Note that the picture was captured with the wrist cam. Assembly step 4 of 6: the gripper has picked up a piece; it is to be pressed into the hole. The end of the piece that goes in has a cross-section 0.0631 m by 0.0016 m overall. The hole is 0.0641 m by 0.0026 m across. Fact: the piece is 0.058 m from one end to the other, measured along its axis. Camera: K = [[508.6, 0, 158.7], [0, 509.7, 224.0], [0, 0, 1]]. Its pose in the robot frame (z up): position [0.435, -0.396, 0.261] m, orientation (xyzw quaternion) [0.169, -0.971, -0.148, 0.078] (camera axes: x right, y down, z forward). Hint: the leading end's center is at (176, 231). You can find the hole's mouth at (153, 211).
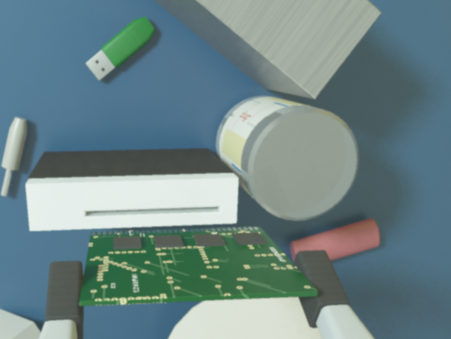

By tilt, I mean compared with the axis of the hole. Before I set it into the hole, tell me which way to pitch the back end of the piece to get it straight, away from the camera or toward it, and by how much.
Away from the camera by 2°
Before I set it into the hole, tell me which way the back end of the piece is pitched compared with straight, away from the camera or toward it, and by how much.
Toward the camera by 2°
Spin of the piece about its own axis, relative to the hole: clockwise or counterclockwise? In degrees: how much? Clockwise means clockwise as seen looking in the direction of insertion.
0 degrees
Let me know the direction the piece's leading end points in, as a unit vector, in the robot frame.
[-0.03, 0.02, -1.00]
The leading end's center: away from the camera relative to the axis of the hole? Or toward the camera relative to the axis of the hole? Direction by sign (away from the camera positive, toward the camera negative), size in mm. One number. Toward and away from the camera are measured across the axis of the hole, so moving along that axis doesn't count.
-6.7
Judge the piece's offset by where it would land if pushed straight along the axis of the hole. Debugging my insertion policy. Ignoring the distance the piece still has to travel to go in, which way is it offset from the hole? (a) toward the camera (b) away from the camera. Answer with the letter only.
a
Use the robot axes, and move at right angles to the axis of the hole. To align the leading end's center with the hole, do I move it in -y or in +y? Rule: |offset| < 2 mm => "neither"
+y
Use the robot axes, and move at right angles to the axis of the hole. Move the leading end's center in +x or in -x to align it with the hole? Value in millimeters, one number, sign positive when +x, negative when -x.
0.6
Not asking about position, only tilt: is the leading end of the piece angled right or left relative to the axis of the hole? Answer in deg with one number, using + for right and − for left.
1
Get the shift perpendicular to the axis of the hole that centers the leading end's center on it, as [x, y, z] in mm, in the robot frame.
[0.6, 9.1, 0.0]
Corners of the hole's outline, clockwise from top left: (85, 211), (219, 206), (219, 212), (85, 216)
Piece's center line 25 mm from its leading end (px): (184, 254)
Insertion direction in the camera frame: [-0.10, -0.31, 0.94]
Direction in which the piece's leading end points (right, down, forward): [-0.08, -0.29, 0.95]
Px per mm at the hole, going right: 2.1
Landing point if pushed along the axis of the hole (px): (161, 194)
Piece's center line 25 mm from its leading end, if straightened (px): (186, 256)
